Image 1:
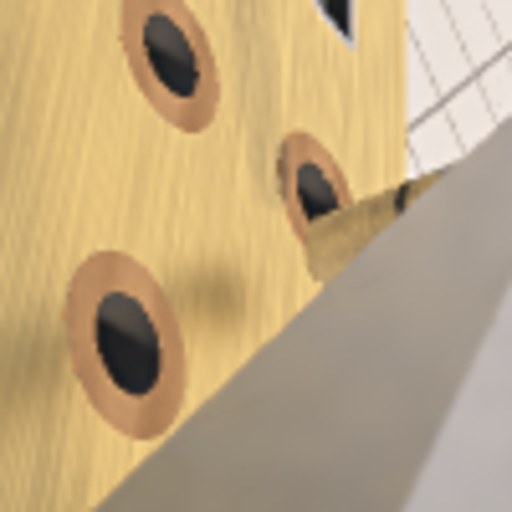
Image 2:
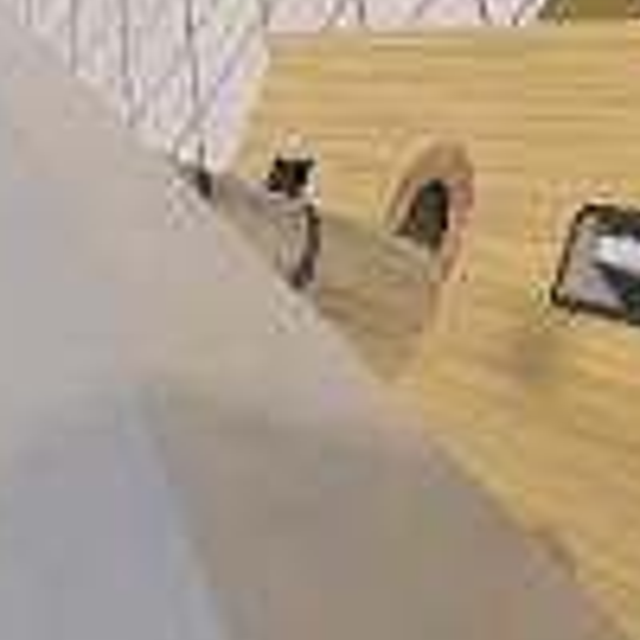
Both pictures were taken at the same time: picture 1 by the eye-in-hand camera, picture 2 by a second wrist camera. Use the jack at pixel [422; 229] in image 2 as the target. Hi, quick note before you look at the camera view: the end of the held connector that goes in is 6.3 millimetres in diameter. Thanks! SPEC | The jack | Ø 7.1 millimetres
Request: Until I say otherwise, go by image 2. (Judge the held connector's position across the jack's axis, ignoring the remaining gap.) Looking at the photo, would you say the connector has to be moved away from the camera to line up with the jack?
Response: Yes
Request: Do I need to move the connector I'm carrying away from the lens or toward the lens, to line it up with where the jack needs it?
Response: I need to move it away from the lens.
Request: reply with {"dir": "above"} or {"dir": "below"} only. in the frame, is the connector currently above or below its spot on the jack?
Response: {"dir": "below"}
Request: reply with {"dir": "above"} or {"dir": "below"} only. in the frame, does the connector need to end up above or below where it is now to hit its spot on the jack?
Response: {"dir": "above"}
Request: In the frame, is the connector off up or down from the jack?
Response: down
